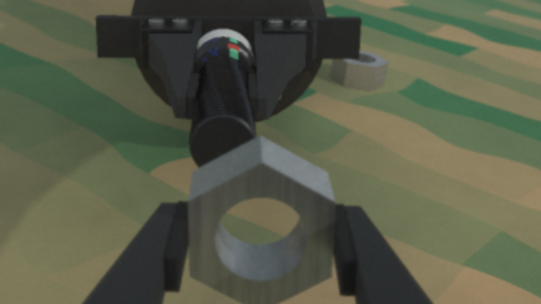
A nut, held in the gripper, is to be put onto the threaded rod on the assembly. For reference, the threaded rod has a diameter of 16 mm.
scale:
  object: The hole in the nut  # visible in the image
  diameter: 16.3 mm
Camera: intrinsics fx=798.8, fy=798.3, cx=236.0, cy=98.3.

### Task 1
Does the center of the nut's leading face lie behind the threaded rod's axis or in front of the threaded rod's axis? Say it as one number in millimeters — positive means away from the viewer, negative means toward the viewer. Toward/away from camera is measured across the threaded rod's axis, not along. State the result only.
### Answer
1.5

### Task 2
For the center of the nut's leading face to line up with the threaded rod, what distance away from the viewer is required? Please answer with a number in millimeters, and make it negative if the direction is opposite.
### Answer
-1.5

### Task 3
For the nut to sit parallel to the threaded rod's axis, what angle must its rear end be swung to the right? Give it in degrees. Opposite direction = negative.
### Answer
1.2

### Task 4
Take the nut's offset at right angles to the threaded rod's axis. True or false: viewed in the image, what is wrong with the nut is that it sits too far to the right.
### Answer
True

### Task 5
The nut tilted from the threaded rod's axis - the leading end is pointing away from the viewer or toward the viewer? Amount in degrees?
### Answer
toward, 0.8 degrees
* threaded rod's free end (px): (223, 147)
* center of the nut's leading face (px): (259, 206)
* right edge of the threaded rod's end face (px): (254, 145)
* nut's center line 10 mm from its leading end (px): (260, 230)
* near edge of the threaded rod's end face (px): (221, 117)
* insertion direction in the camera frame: [-0.02, -0.29, 0.96]
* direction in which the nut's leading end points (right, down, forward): [0.00, -0.30, 0.95]
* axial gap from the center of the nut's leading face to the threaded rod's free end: 30.1 mm
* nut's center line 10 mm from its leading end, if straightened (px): (261, 229)
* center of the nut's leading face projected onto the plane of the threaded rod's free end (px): (253, 151)
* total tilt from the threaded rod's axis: 1.4 degrees
